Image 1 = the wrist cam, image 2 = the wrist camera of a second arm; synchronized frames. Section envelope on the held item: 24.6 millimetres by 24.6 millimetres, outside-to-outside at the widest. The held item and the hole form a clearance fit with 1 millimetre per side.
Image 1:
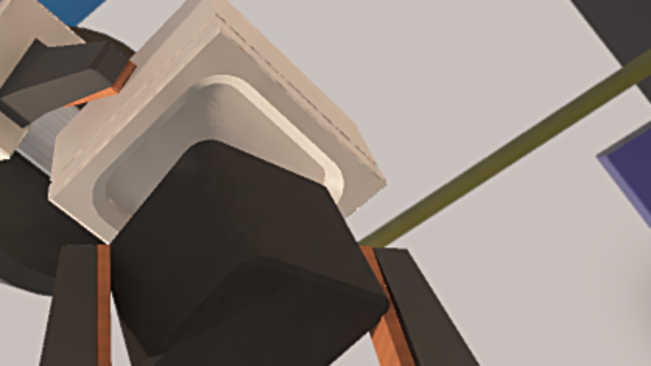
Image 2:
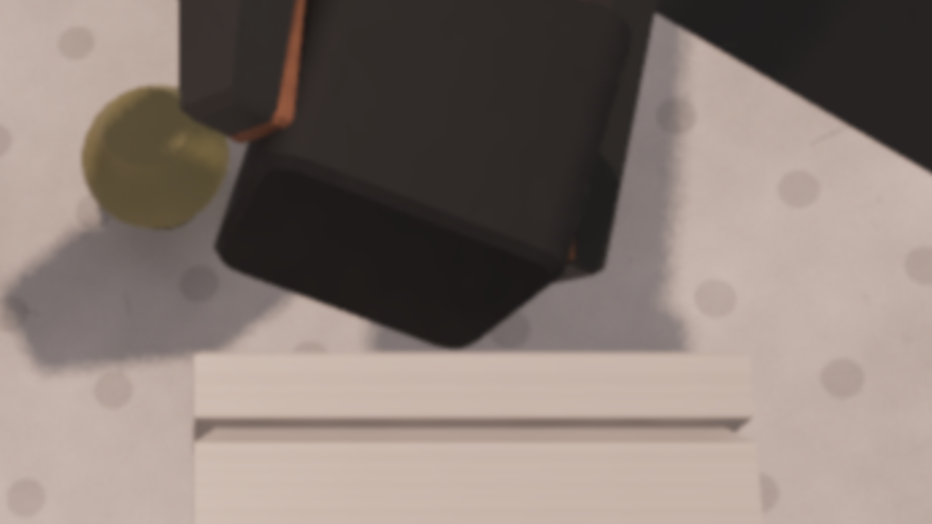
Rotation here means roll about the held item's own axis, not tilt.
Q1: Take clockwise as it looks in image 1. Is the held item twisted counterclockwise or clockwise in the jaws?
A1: clockwise
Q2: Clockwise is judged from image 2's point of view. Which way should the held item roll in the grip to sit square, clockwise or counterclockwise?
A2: clockwise
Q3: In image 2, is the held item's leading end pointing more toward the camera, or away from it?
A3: toward
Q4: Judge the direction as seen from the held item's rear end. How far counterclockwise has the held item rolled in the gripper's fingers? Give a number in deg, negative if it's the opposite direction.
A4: -32
